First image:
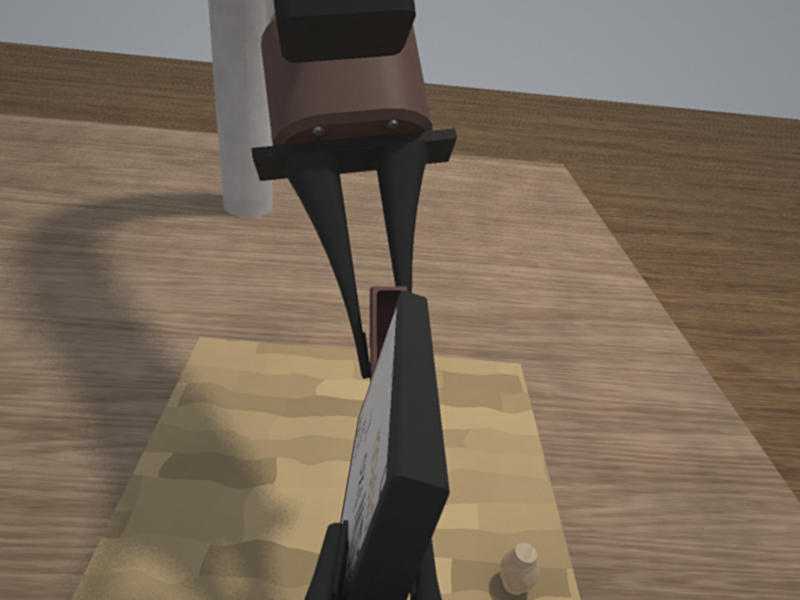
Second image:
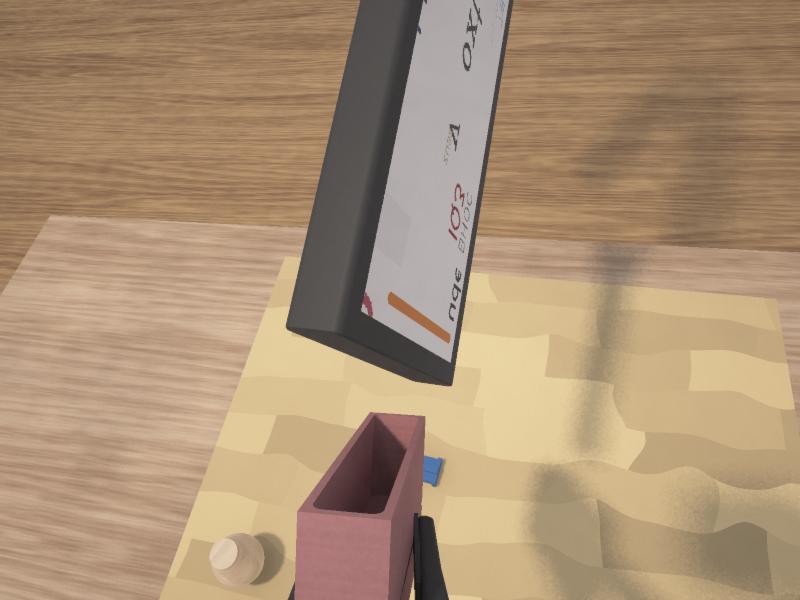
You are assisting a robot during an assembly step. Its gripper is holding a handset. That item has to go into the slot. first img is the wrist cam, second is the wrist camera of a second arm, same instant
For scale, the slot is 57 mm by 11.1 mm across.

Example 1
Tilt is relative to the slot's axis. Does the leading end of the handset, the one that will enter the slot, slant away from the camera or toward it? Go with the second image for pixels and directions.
toward
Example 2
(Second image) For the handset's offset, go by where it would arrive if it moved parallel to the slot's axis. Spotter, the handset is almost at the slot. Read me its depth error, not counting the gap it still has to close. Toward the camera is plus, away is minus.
+1 mm
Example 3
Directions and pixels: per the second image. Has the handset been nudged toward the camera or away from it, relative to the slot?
Toward it
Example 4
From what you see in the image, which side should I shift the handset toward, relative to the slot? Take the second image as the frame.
The left
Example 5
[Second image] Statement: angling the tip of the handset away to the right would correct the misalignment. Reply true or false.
true
